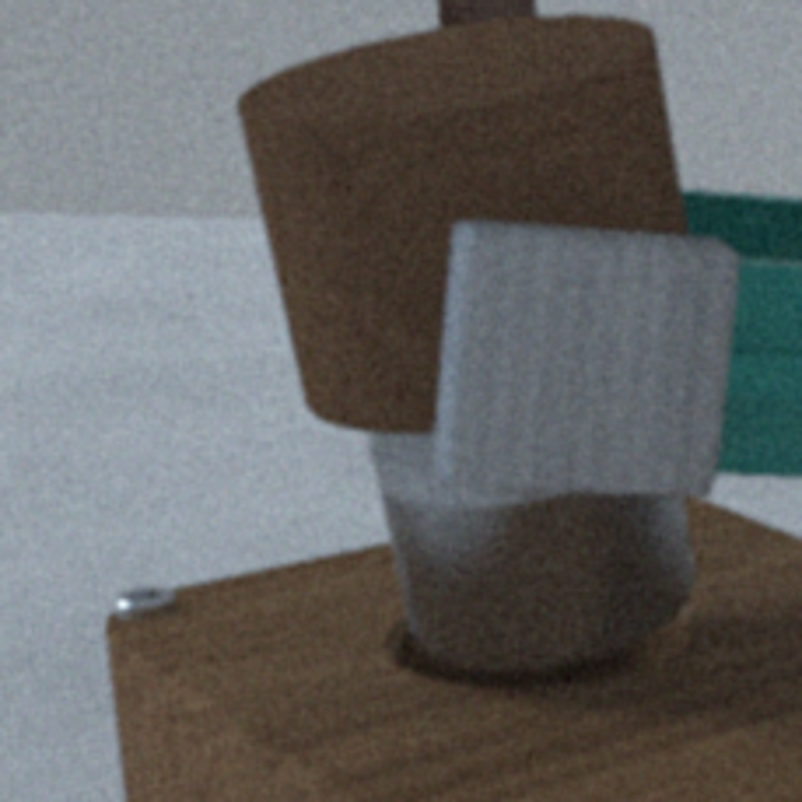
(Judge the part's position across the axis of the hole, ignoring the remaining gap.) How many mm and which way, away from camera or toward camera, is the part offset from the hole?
7 mm toward the camera.
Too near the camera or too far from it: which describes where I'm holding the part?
Too near the camera.
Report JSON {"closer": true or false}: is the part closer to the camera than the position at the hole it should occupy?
{"closer": true}
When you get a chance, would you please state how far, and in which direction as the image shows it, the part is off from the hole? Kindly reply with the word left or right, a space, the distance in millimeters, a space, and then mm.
right 1 mm
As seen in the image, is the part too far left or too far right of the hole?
Too far right
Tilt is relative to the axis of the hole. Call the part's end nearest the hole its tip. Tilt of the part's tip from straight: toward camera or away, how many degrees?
Away, 5°
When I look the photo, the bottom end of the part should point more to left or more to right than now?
left
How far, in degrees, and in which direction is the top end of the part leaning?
7° to the left
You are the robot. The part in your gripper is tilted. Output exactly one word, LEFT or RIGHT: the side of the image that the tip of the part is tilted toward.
RIGHT
